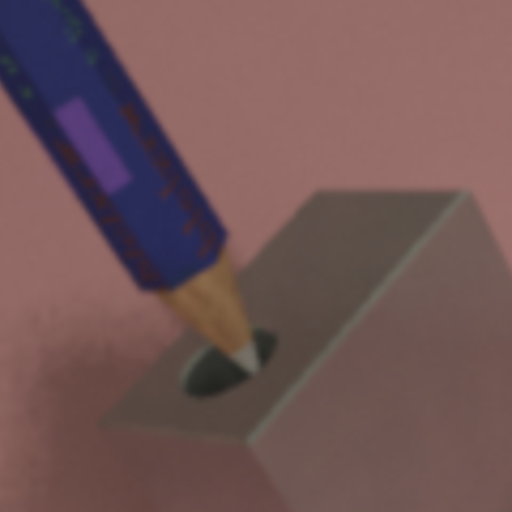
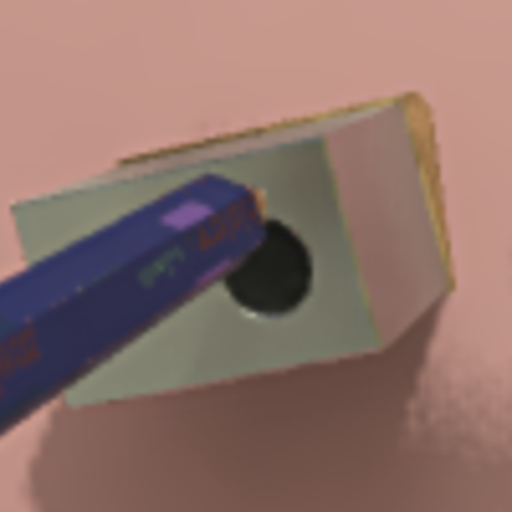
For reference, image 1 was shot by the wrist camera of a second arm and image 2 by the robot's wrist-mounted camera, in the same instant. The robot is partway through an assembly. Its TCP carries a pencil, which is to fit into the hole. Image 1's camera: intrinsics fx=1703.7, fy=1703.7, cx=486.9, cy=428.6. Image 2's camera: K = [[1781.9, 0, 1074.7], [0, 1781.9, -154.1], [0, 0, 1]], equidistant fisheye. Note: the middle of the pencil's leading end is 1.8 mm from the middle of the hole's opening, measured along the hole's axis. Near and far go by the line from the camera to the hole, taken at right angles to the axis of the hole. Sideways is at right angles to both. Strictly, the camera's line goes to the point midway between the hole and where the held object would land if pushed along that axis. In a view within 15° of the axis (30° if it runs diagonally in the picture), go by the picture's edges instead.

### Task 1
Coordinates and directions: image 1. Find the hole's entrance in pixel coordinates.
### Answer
(228, 360)

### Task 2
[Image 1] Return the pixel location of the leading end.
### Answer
(255, 370)

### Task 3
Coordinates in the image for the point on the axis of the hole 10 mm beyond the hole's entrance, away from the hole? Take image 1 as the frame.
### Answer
(180, 285)

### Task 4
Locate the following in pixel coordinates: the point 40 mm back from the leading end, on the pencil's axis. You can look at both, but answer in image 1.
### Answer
(27, 21)

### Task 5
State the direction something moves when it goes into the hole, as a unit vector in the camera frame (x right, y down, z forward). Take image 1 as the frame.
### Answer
[0.40, 0.73, 0.56]

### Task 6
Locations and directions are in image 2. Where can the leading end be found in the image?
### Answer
(263, 195)

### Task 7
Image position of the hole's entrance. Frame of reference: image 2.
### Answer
(264, 268)

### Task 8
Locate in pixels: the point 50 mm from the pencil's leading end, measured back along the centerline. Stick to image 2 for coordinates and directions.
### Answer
(74, 311)

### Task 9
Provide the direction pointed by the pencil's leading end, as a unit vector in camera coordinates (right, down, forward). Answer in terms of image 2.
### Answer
[-0.12, 0.00, 0.99]

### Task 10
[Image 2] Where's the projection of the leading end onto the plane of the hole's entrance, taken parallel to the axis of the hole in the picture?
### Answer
(268, 192)

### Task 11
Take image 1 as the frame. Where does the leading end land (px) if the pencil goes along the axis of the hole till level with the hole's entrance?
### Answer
(263, 383)

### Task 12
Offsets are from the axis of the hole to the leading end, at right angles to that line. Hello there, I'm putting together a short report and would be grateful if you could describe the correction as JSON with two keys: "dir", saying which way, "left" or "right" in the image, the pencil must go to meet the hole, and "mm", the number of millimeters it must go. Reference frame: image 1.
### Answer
{"dir": "left", "mm": 1.7}

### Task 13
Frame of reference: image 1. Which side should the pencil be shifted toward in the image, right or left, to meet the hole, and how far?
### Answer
Left, 1.7 mm

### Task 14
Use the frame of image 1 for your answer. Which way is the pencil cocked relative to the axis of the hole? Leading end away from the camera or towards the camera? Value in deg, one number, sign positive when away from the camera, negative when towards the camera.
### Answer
-2.3

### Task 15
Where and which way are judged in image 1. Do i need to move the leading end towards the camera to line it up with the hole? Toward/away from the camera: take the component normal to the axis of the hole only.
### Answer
No

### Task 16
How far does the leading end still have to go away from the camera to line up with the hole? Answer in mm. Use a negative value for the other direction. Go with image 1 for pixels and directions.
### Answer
+8.3
